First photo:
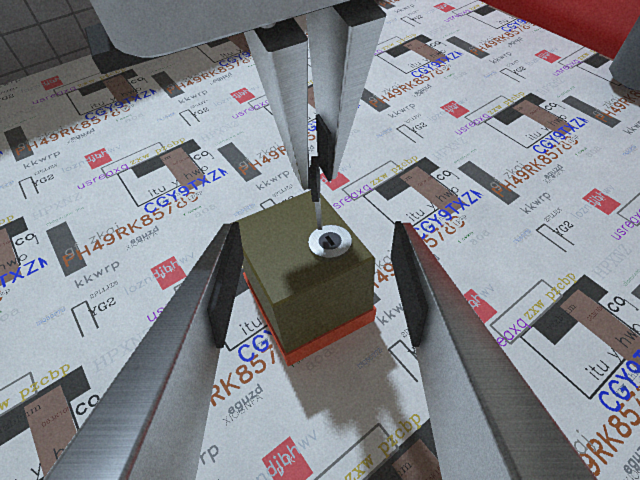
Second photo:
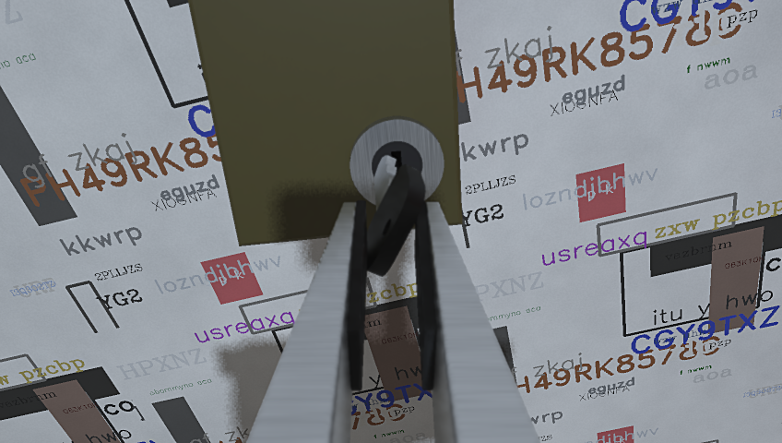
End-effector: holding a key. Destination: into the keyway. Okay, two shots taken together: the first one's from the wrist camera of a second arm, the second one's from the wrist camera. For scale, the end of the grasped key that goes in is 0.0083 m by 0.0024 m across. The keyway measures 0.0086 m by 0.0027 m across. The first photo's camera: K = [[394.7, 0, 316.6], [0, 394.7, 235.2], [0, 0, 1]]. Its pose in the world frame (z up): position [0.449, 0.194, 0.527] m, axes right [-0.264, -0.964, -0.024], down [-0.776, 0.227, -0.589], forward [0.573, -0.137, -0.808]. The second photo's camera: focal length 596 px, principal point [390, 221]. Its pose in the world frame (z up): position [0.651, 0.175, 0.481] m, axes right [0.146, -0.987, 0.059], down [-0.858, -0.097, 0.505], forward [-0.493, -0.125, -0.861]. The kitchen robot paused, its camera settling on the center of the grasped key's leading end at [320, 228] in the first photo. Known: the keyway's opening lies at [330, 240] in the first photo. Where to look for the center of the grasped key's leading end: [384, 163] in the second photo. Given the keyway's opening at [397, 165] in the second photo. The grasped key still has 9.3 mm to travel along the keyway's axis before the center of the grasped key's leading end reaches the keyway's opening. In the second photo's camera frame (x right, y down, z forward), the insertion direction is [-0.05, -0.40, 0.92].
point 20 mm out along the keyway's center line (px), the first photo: [328, 217]
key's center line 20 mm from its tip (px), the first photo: [318, 203]
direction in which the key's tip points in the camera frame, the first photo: [0.08, 0.68, 0.73]
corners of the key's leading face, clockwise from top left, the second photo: [382, 157], [390, 161], [386, 169], [378, 165]
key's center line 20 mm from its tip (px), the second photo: [388, 189]
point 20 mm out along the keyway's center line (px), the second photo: [401, 191]
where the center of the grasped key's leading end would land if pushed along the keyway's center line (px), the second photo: [383, 152]
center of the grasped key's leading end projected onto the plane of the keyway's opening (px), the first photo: [321, 238]
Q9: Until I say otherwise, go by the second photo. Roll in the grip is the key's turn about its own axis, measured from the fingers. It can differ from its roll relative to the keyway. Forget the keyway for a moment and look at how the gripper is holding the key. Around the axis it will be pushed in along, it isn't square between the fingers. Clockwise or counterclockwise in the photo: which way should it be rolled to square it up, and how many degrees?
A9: counterclockwise, 26 degrees
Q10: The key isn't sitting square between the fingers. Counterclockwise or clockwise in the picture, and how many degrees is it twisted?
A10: Clockwise, 26°
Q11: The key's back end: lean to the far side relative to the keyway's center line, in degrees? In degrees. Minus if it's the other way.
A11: 0
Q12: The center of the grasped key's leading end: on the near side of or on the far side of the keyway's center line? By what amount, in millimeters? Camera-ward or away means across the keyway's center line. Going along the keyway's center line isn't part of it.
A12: 4 mm to the near side
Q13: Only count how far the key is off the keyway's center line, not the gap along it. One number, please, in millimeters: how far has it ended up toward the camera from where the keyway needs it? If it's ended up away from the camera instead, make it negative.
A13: +4 mm
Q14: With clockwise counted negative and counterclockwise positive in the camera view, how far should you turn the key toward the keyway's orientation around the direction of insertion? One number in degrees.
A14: +31°
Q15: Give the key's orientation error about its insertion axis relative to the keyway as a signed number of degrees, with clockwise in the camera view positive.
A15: 31°
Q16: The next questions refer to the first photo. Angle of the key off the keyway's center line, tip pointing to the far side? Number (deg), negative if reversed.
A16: 0
